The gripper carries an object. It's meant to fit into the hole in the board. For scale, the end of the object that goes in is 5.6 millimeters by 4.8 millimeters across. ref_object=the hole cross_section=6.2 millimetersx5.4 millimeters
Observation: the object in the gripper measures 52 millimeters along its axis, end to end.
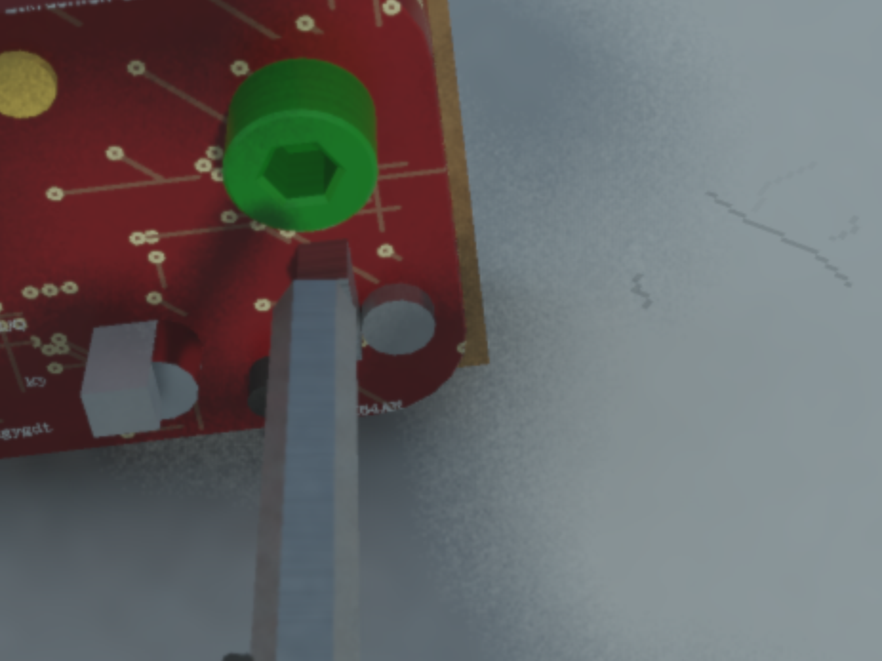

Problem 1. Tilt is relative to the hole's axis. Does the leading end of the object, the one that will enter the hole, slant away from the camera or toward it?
away
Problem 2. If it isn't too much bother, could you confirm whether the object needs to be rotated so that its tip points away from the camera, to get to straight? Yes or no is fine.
No
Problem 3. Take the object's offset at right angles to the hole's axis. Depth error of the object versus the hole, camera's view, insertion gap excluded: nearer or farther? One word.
nearer
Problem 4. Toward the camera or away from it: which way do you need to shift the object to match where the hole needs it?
Away
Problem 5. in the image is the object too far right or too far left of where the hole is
too far right
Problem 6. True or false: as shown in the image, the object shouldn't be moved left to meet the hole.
False
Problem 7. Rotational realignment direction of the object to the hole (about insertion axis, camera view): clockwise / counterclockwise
counterclockwise
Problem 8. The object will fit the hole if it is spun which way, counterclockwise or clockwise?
counterclockwise
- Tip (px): (314, 305)
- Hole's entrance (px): (300, 175)
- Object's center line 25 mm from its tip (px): (306, 617)
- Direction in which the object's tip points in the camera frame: [-0.06, -0.44, 0.89]
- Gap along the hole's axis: 21 mm
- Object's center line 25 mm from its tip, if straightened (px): (307, 640)
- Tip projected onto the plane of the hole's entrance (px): (318, 119)
